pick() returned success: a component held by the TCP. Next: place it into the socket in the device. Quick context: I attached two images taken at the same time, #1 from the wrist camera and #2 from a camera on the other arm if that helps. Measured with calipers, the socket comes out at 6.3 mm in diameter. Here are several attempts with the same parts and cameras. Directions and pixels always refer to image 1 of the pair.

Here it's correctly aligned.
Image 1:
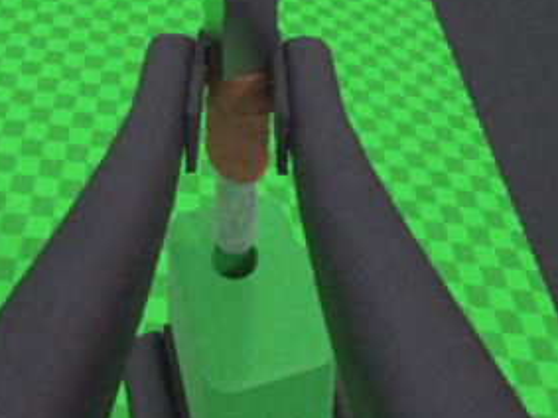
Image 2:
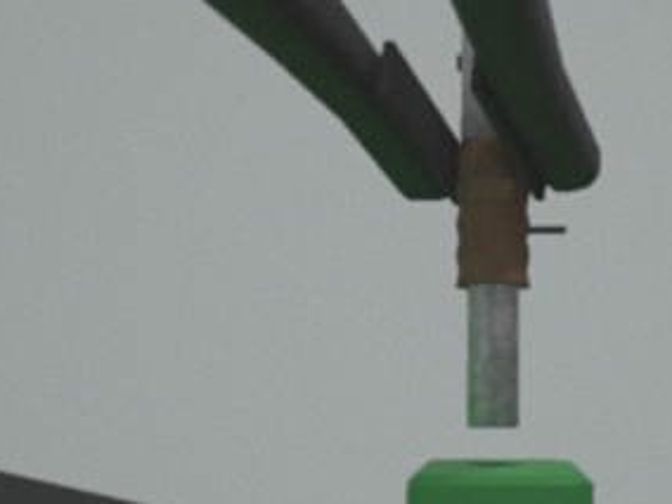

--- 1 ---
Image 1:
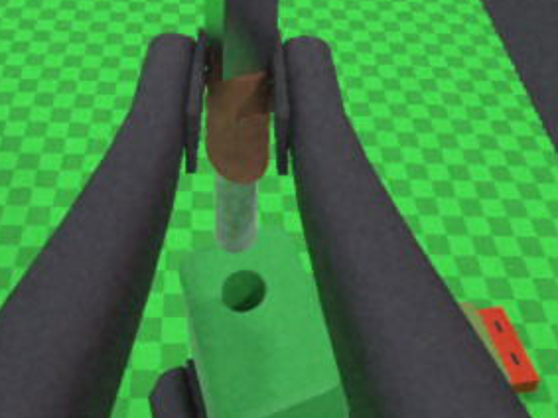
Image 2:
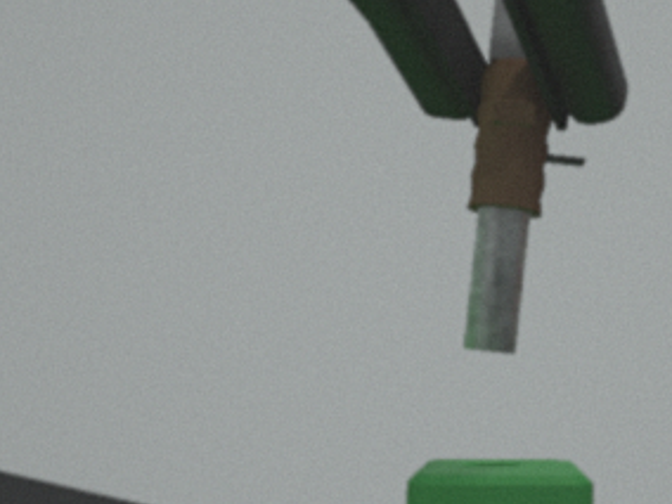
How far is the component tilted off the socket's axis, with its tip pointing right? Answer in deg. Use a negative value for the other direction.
-7
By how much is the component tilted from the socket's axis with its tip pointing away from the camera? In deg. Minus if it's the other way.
1
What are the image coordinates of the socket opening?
(243, 289)

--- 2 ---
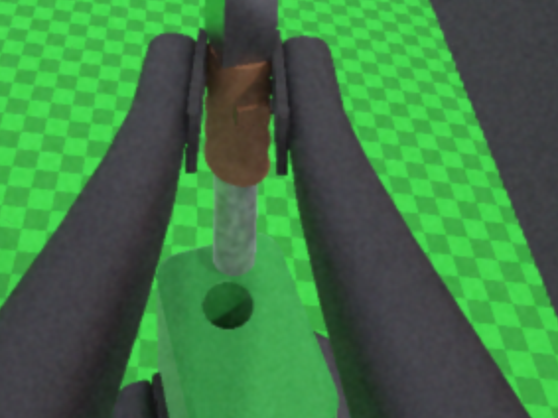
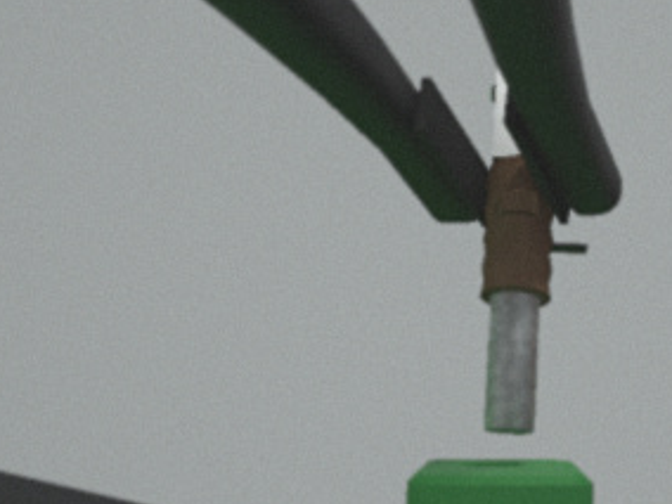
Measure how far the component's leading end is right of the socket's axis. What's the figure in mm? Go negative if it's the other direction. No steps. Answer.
0.7
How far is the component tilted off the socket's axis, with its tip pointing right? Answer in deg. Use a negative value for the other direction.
0
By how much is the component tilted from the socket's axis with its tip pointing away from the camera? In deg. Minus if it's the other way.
-9
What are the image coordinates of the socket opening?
(228, 304)

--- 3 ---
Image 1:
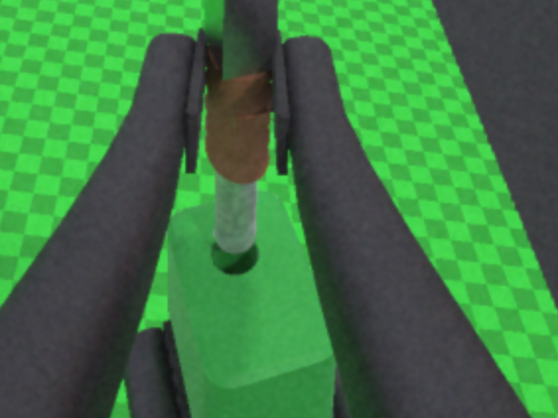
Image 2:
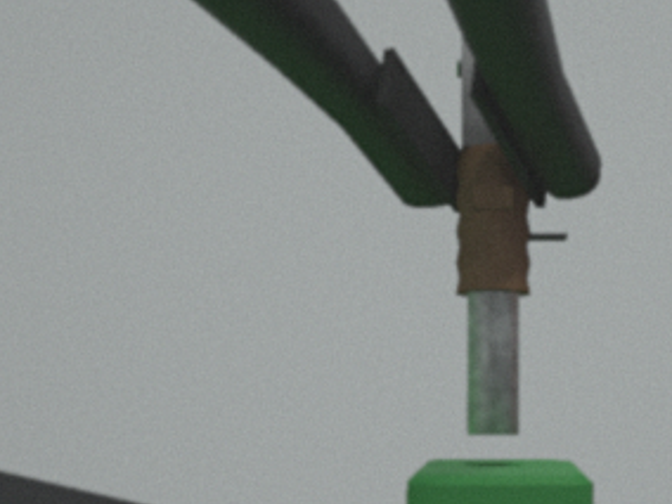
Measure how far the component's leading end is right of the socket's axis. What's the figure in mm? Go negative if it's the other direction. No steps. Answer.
0.0
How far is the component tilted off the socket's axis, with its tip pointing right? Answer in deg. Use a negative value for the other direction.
0
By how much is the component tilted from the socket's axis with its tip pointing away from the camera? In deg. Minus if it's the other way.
0
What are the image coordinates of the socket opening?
(234, 252)
